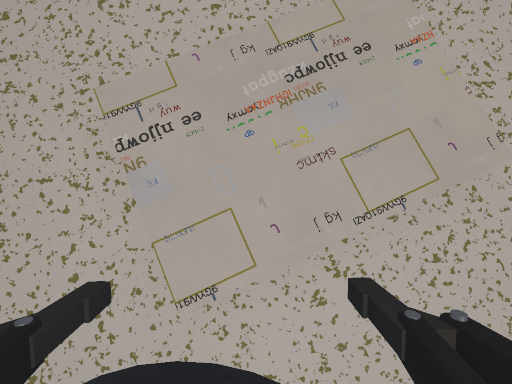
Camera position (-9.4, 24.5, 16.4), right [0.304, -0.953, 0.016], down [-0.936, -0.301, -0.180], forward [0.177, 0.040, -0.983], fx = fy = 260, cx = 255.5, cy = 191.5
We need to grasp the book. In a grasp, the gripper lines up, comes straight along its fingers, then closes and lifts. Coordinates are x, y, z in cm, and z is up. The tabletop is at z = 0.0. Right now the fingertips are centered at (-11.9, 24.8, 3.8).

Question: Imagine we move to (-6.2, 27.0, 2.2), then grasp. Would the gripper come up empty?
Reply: Yes.

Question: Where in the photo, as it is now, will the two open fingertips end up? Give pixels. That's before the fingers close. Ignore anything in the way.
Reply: (130, 172) and (323, 170)

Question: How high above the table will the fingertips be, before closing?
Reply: 2.2 cm
